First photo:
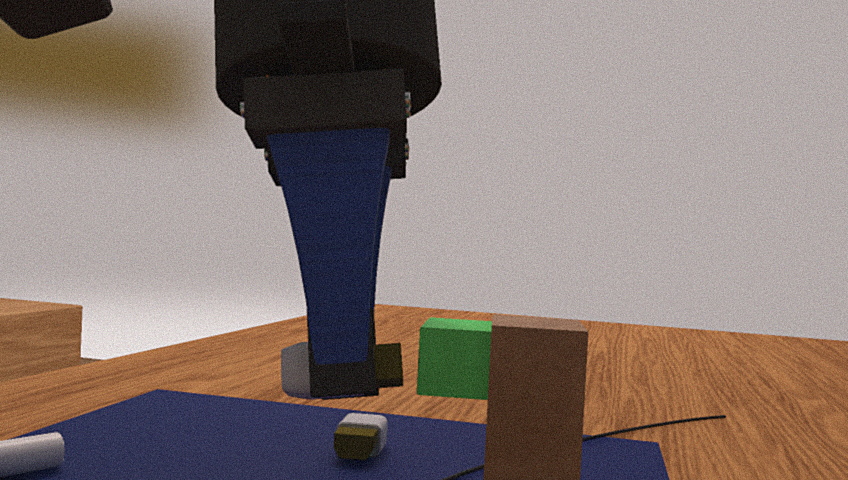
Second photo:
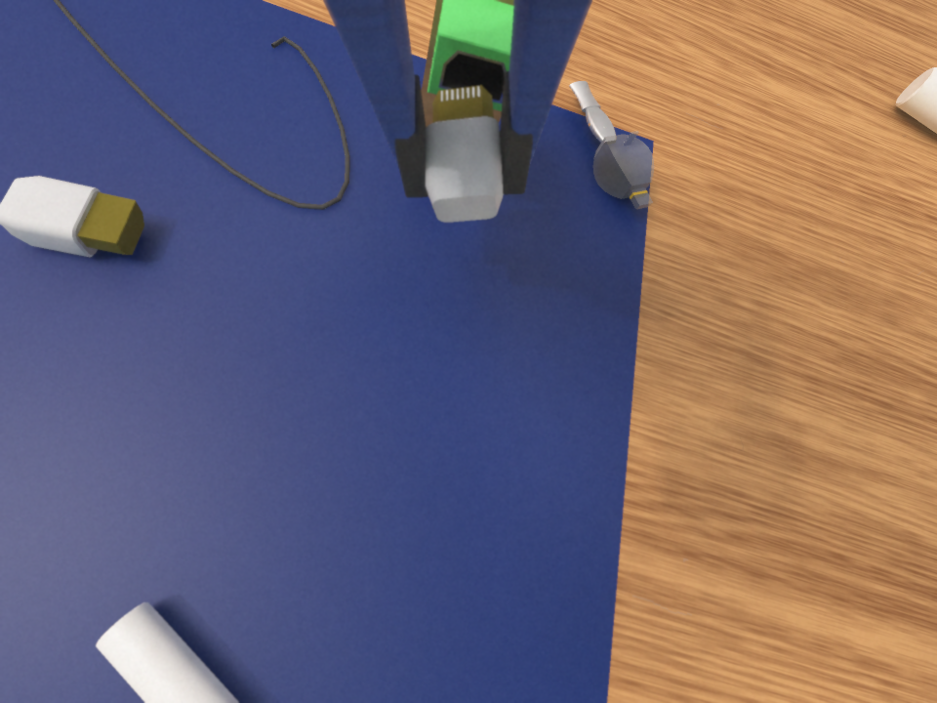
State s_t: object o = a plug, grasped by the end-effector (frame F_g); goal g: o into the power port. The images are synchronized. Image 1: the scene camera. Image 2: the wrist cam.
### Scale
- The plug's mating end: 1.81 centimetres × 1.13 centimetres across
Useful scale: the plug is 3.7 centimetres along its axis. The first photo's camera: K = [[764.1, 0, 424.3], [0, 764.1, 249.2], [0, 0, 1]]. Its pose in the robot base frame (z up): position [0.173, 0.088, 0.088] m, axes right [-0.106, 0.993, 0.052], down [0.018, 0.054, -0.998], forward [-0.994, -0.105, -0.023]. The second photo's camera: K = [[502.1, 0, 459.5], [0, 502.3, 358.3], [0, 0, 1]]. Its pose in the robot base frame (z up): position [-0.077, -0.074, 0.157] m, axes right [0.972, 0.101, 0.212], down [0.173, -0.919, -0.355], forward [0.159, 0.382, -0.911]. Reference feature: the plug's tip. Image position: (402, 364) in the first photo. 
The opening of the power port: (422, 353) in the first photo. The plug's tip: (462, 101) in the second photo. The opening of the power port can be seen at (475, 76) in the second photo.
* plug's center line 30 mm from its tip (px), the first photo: (306, 371)
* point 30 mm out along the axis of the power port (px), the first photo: (328, 347)
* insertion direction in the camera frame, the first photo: [0.99, 0.05, -0.10]
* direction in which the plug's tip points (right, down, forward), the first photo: [1.00, -0.07, 0.04]
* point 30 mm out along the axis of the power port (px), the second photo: (466, 152)
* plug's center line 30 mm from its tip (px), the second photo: (464, 188)
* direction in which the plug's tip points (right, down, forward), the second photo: [-0.02, -0.97, 0.24]
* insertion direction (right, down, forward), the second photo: [0.10, -0.92, 0.38]
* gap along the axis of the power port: 6.6 mm
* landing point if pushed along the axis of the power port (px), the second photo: (464, 86)
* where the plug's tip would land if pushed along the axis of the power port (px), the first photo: (422, 365)

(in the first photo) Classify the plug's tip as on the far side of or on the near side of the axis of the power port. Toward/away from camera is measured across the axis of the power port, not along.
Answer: far side

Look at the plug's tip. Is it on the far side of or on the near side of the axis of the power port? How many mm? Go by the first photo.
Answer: far side, 3.2 mm

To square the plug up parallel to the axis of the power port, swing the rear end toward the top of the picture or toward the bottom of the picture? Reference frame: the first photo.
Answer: up

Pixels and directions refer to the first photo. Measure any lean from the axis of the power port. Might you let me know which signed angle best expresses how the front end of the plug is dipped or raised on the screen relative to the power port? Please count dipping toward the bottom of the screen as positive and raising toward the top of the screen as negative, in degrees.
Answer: -8°

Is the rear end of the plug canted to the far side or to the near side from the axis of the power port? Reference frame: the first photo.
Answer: near side

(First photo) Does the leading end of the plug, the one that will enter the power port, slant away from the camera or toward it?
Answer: away

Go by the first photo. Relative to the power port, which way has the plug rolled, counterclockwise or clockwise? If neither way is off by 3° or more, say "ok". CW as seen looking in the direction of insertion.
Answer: counterclockwise

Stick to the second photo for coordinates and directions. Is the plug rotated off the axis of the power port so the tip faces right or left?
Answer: left

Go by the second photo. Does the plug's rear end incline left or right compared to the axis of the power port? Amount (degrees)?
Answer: right, 8°
